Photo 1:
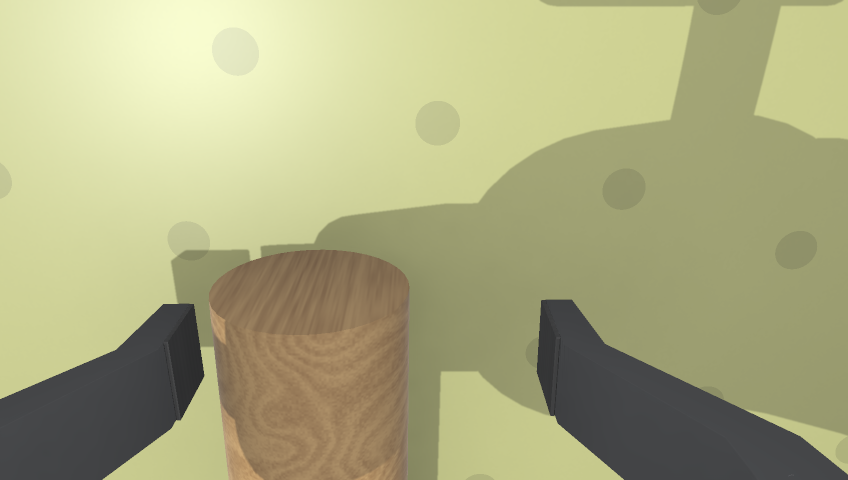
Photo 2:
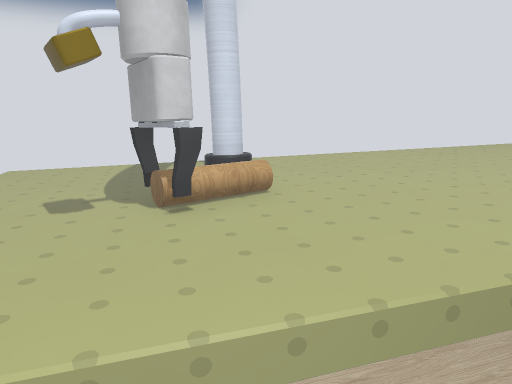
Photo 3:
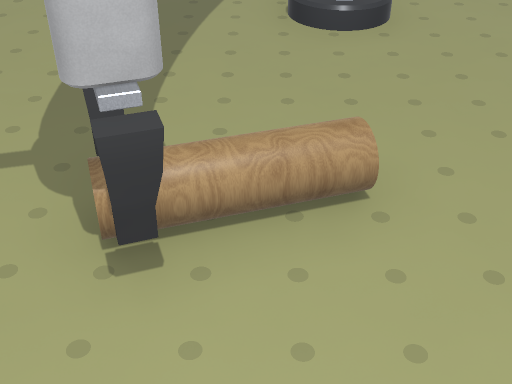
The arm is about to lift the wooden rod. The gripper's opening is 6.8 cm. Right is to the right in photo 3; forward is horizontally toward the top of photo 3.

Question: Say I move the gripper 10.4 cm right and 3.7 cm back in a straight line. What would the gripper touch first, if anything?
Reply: The wooden rod
